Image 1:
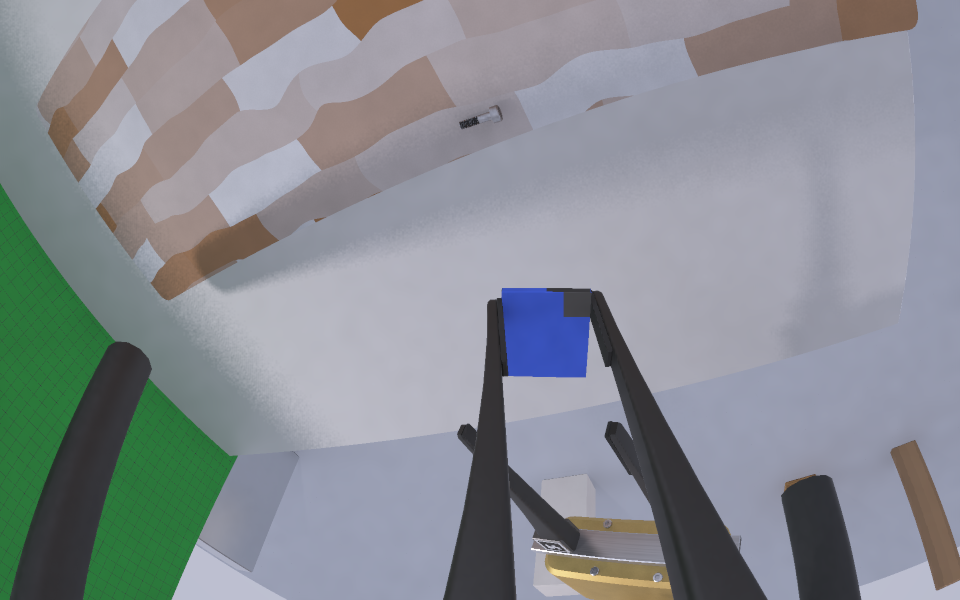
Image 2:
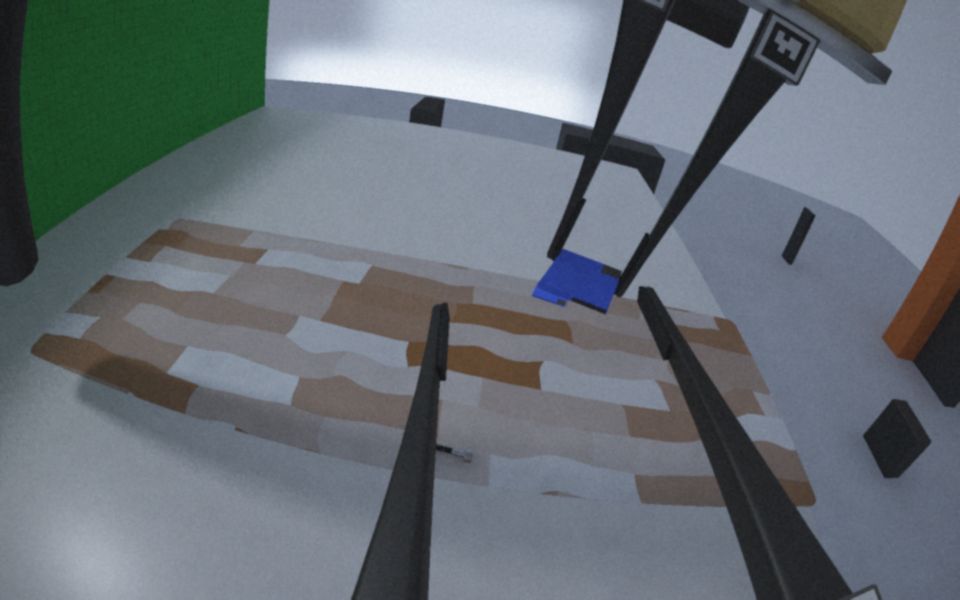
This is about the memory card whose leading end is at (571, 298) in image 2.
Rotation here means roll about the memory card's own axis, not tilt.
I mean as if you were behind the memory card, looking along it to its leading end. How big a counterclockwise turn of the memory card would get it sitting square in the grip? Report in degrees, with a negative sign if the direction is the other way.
+9
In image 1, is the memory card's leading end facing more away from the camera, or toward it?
away
